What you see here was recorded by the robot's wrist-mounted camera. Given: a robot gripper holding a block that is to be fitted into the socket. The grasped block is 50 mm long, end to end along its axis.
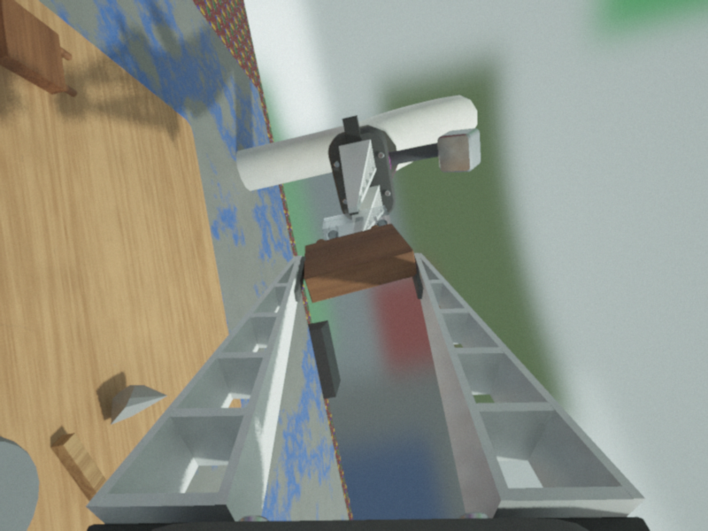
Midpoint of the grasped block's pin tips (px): (348, 236)
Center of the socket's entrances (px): (357, 230)
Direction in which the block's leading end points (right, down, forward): [-0.13, -0.39, 0.91]
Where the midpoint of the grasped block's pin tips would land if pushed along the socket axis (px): (347, 226)
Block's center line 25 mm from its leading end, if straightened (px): (349, 254)

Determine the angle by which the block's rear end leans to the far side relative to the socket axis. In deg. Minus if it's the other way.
1

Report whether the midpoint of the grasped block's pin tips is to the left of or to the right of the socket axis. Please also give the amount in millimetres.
5.6 mm left

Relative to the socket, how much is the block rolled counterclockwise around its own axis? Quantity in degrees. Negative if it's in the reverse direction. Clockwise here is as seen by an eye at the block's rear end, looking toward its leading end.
1

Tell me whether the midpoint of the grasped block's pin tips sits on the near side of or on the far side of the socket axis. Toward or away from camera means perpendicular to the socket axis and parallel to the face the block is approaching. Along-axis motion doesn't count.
Near side

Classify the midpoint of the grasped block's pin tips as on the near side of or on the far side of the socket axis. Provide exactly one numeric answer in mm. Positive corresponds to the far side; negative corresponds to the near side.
-3.3

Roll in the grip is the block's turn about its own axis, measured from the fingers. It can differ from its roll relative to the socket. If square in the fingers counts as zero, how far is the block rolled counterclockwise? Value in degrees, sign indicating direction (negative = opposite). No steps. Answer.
11
